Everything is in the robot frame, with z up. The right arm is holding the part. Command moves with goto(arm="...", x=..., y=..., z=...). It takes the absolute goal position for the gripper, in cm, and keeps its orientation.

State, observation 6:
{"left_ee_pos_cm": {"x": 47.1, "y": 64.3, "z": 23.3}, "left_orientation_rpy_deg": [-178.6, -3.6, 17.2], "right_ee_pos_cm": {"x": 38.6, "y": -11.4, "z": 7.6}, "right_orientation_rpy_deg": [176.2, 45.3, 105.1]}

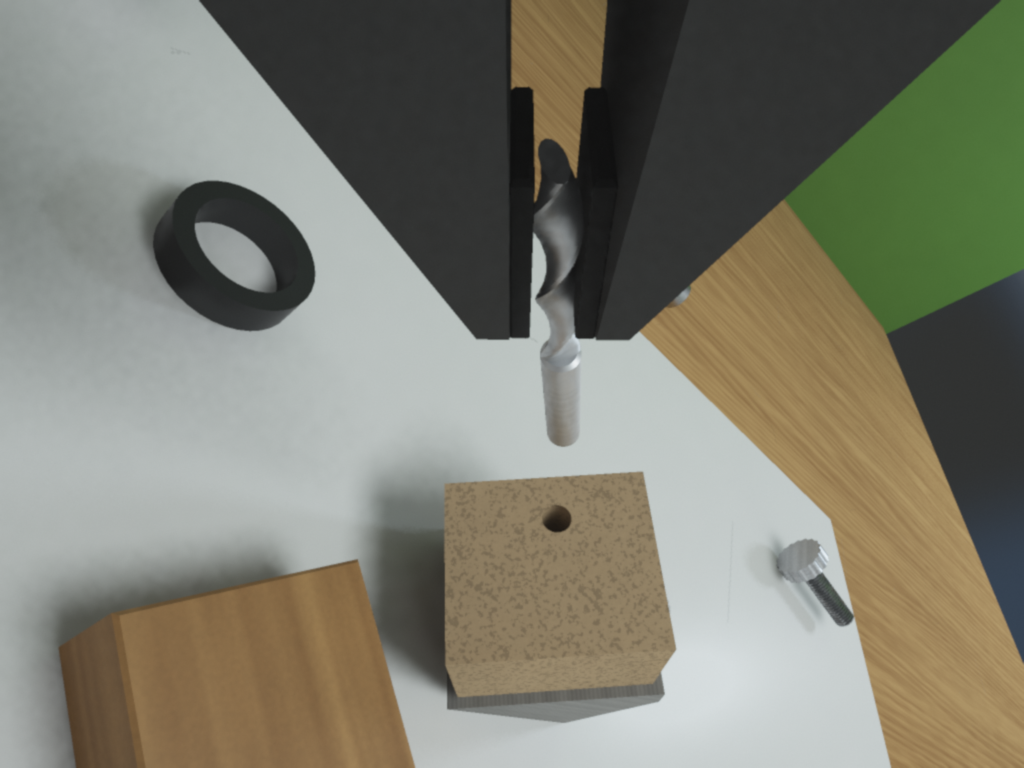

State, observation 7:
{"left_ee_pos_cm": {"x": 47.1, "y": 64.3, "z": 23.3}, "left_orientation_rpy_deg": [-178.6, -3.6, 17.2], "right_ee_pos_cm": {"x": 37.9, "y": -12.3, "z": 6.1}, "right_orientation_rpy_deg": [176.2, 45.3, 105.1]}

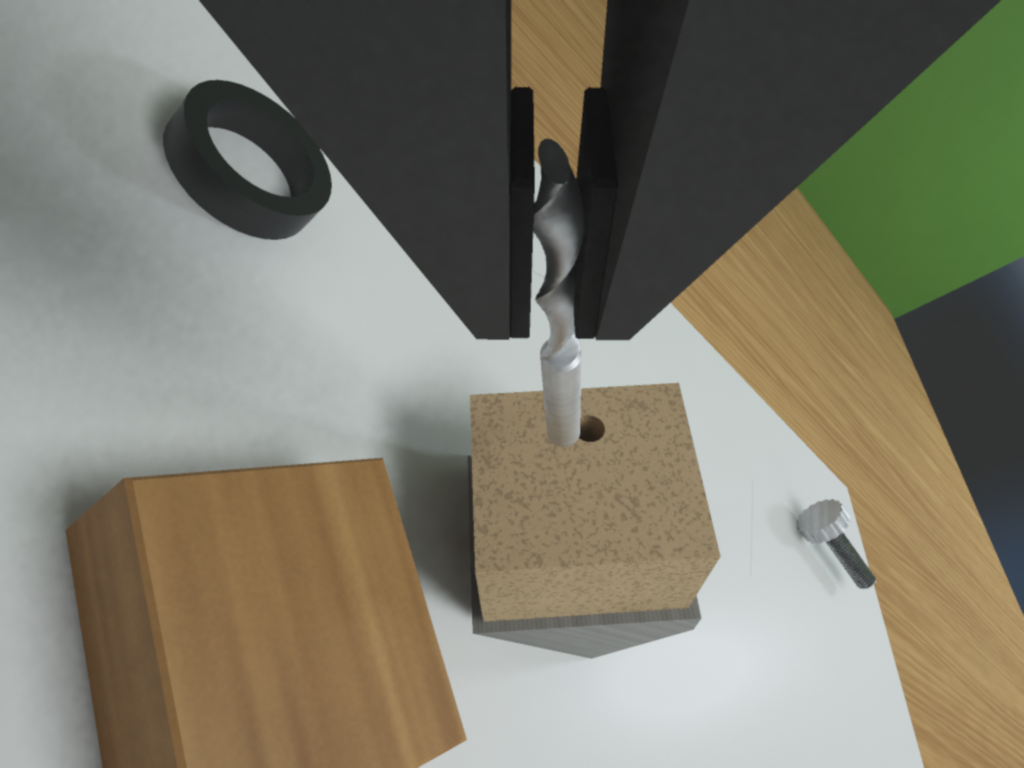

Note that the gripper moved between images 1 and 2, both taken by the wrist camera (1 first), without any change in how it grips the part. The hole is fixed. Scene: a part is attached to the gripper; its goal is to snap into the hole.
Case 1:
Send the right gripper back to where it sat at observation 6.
goto(arm="right", x=38.6, y=-11.4, z=7.6)
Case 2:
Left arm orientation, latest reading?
[-178.6, -3.6, 17.2]
